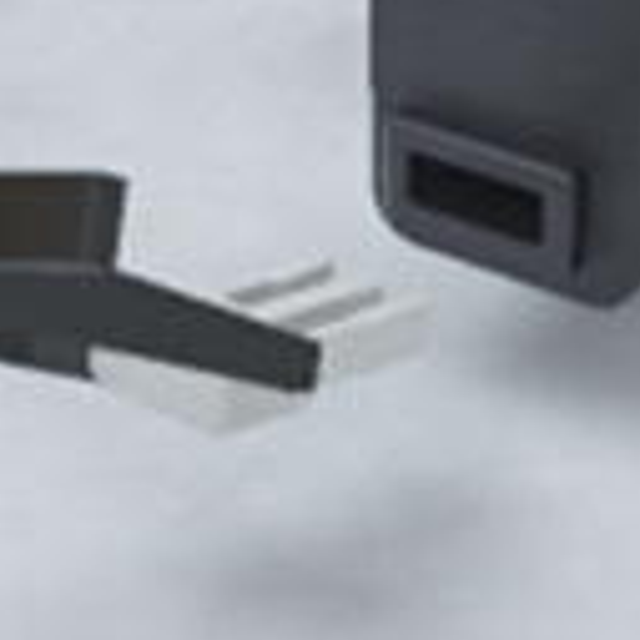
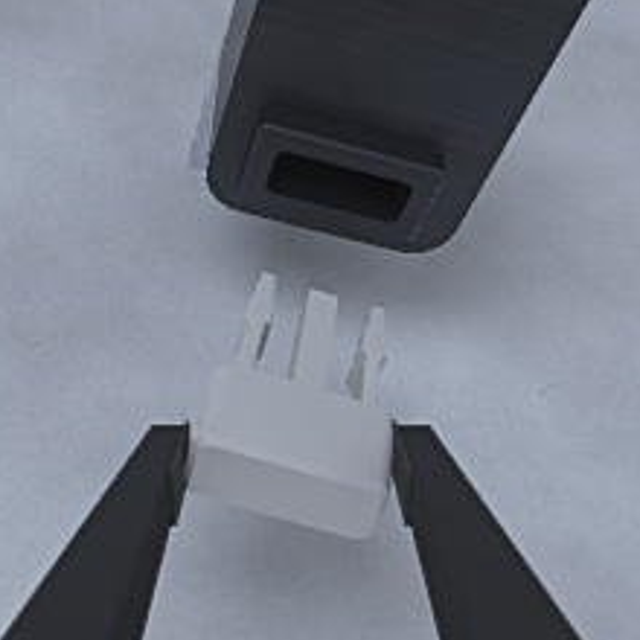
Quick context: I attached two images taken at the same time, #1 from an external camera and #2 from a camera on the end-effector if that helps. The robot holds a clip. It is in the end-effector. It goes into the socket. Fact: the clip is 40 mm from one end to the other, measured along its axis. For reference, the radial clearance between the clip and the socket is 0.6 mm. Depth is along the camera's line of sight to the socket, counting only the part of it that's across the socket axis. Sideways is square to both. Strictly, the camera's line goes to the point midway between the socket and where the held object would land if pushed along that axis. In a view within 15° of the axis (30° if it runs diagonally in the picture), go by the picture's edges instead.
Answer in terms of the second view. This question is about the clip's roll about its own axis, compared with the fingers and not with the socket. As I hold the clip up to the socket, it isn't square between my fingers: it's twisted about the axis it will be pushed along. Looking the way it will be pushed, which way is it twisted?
Clockwise
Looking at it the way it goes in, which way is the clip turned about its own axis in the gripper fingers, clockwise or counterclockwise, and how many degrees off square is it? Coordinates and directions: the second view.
16° clockwise
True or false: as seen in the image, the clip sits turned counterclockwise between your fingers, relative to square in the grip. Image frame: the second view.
False
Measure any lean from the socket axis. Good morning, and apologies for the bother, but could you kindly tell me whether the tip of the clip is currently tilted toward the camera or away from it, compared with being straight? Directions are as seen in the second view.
Away
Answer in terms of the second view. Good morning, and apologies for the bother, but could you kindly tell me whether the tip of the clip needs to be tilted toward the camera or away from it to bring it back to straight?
Toward
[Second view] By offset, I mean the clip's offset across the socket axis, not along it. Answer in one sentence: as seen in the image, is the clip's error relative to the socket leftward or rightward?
Its error is leftward.
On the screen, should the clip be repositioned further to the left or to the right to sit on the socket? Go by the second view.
It should be repositioned further to the right.
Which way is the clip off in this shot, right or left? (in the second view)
It's off to the left.
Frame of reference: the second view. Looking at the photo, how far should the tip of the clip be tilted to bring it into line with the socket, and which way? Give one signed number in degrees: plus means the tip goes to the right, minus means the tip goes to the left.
-4°
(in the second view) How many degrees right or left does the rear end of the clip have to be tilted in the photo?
4° right.
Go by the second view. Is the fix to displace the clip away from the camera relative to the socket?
No
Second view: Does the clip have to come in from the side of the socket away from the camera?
Yes
